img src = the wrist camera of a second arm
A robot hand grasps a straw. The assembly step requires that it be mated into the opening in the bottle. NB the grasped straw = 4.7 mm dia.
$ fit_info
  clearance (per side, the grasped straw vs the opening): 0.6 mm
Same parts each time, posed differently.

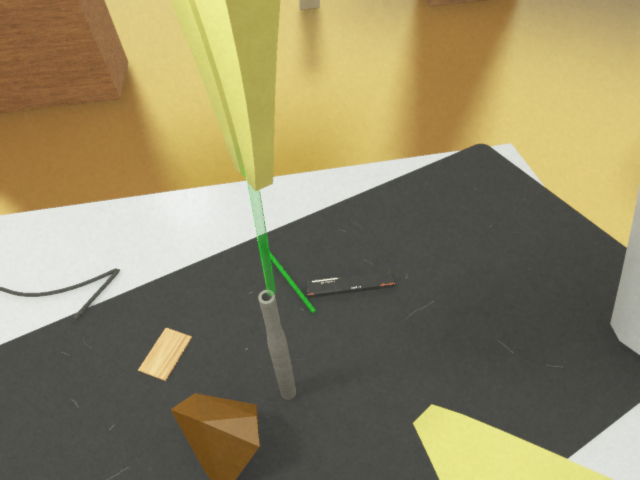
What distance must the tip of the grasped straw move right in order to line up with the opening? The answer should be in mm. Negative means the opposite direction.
-3

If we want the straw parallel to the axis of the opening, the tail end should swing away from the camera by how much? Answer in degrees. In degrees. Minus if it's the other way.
4

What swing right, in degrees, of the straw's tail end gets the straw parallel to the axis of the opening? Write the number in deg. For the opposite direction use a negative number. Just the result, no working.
-1
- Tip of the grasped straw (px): (271, 292)
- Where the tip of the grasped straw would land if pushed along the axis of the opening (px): (272, 297)

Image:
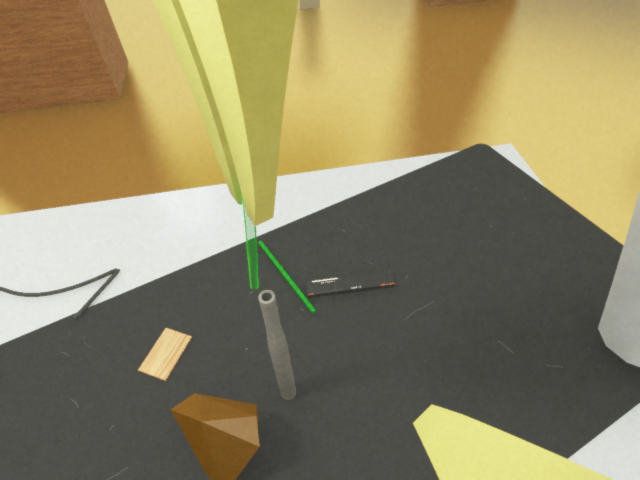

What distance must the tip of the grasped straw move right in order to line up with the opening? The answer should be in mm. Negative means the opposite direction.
5

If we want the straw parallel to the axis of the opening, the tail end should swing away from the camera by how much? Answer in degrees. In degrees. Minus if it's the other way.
16

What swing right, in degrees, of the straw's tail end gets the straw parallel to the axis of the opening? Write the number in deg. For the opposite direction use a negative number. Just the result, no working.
-4
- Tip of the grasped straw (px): (254, 285)
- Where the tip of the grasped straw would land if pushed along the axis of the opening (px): (255, 291)

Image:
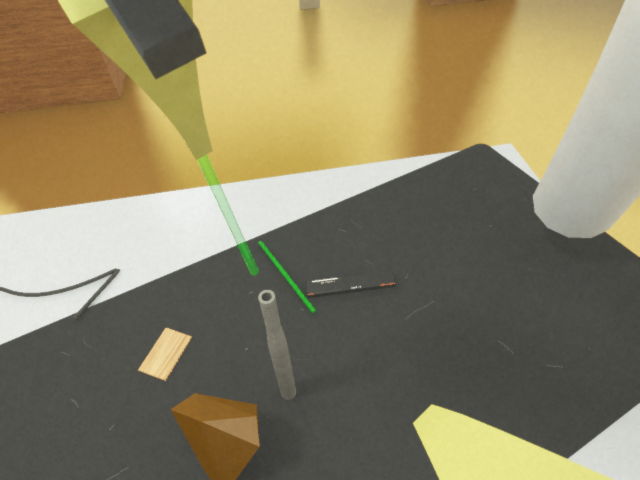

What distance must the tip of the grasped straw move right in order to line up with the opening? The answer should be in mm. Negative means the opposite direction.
3

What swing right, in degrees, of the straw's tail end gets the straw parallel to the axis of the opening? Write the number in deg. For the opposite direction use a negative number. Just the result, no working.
7
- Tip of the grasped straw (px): (254, 272)
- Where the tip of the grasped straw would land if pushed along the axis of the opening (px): (257, 283)

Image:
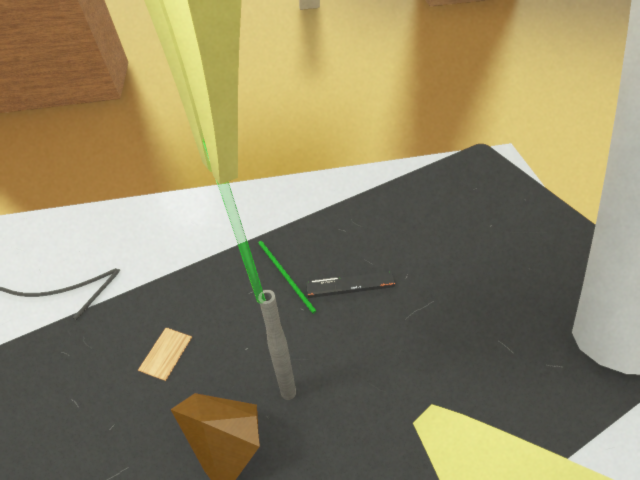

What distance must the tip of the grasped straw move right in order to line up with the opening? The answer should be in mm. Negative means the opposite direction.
3

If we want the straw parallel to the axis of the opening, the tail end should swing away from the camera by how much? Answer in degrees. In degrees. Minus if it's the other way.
-2

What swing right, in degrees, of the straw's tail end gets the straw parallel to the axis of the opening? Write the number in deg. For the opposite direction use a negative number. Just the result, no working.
2
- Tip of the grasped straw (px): (261, 300)
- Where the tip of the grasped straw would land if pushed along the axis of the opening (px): (262, 305)

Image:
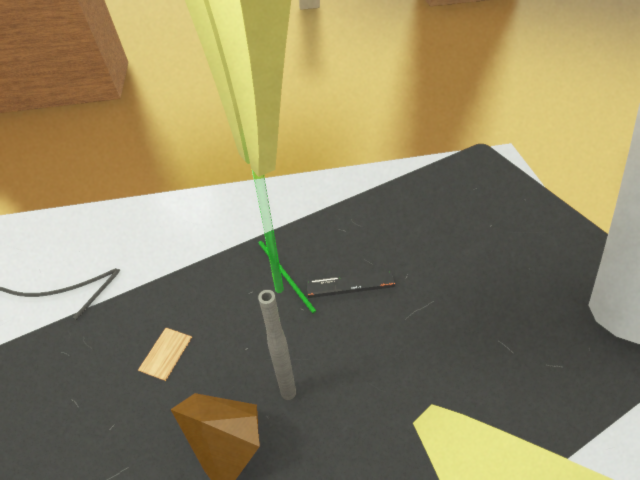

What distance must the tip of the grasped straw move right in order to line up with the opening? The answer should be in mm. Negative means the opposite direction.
-8

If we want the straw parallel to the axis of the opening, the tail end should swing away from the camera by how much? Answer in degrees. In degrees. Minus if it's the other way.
0

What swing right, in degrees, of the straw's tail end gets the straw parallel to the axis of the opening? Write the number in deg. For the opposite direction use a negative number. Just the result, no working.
0
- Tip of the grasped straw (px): (279, 289)
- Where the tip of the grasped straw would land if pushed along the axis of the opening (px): (280, 293)
